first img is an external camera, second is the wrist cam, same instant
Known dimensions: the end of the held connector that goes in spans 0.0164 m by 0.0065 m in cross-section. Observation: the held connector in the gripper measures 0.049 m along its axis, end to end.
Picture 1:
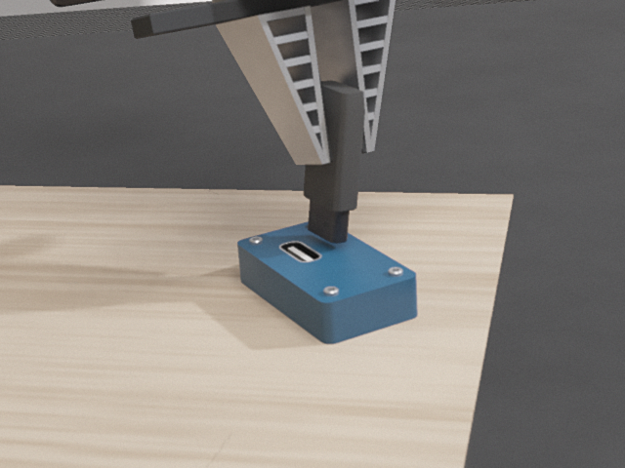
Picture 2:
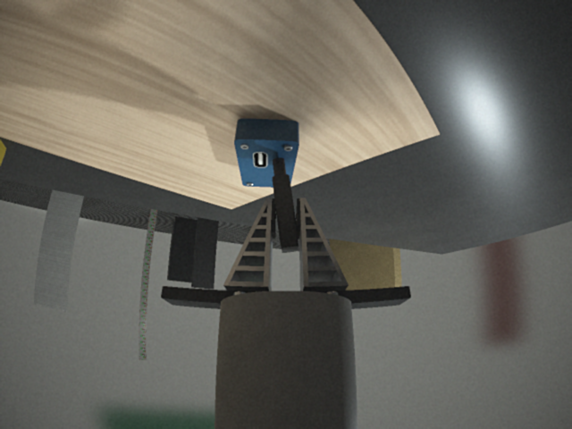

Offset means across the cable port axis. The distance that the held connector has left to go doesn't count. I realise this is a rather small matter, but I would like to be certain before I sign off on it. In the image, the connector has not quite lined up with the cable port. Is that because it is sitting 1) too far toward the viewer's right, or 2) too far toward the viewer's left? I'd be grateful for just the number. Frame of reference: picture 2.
1

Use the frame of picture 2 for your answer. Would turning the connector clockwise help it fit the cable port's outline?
Yes.

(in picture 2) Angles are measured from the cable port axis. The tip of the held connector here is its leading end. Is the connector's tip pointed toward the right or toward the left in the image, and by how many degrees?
Toward the left, 8°

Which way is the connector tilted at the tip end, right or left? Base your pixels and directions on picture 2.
Left

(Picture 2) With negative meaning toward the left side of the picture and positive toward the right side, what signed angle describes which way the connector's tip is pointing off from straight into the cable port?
-8°
